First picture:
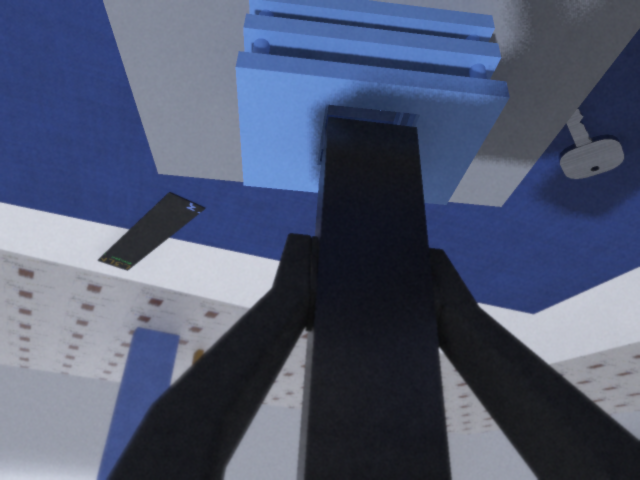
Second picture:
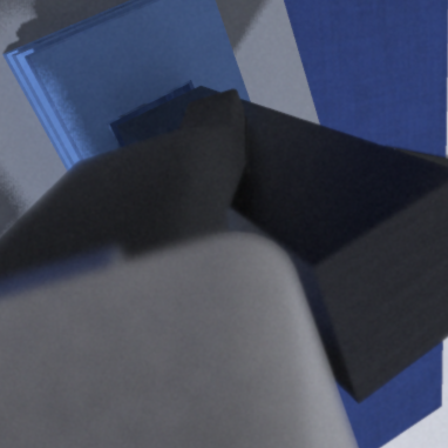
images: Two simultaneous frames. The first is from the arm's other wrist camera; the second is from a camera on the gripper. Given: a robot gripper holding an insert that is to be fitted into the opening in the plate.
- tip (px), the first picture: x=364, y=154
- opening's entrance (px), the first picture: x=364, y=141
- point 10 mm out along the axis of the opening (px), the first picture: x=364, y=165
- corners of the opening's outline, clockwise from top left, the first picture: x=328, y=106, x=416, y=116, x=395, y=171, x=319, y=163
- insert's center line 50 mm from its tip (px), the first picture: x=365, y=287
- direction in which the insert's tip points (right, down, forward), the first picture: [0.05, -0.81, 0.59]
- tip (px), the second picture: x=177, y=147
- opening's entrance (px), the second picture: x=169, y=144
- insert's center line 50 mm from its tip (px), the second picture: x=256, y=196
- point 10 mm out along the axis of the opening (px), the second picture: x=184, y=149
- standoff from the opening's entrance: 6 mm
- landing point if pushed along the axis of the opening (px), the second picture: x=169, y=144
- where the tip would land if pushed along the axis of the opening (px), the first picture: x=364, y=141
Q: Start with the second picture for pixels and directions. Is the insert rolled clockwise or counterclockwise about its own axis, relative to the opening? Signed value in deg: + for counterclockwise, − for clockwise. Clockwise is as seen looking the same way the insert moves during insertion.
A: 0
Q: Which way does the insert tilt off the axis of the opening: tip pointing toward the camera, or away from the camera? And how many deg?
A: away, 4 degrees
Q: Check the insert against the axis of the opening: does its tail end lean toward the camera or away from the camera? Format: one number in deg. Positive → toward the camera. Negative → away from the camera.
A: 4
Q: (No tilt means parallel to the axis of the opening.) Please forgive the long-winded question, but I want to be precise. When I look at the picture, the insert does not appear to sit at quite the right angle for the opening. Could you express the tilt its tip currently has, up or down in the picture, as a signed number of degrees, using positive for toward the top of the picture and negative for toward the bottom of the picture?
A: +5°
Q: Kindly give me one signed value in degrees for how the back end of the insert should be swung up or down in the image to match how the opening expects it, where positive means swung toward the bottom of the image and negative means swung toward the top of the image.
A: -5°
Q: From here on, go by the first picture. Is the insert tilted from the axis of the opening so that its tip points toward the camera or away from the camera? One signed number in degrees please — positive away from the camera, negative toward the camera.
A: 6
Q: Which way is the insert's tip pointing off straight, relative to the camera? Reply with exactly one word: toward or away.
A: away
